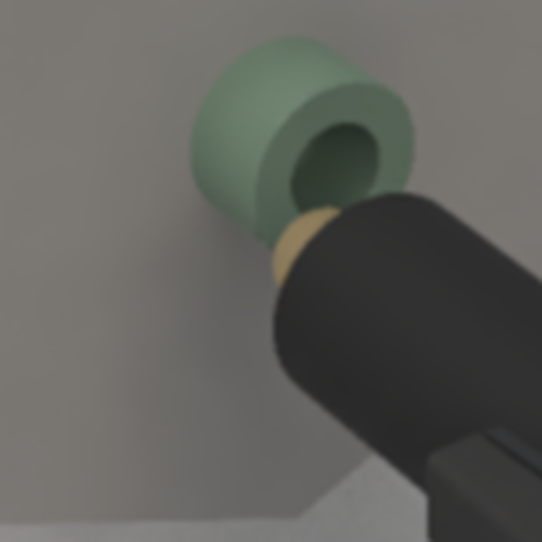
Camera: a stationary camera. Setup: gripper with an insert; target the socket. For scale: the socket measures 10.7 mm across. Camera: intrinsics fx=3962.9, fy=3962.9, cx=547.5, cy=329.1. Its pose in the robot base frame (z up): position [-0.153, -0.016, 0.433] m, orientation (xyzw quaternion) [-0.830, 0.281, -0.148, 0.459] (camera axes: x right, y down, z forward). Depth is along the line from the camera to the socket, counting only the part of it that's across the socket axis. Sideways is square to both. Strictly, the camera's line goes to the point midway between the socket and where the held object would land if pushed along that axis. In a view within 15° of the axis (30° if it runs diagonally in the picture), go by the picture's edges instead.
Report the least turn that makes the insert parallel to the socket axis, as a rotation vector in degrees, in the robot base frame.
[0, 0, 2]
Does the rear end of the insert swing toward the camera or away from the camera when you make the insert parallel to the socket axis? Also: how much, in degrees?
1° away
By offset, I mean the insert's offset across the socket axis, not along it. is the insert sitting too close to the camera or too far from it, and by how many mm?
too close to the camera, 11.1 mm
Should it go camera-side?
No.
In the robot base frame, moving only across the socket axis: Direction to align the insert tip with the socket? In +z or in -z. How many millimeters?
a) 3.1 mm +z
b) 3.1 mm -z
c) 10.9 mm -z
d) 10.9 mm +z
b
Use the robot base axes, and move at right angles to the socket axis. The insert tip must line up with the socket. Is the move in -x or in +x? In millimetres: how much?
13.0 mm +x
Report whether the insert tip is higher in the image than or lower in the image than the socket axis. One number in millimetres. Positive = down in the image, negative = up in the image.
7.4
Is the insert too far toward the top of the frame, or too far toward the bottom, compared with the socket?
Too far toward the bottom
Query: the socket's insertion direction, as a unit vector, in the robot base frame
[0.00, 1.00, 0.00]
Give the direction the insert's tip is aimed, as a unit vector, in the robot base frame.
[0.04, 1.00, 0.00]
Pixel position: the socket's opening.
(335, 172)
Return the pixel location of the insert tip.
(313, 252)
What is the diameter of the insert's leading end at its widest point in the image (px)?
95
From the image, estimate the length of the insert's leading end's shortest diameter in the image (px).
70
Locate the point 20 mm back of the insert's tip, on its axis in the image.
(431, 345)
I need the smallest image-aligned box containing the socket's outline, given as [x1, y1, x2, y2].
[290, 122, 379, 221]
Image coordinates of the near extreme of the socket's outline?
(303, 148)
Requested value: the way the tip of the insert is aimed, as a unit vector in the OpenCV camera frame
[-0.57, -0.43, 0.70]
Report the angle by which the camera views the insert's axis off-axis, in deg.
42
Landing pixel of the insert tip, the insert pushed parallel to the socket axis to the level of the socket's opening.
(222, 185)
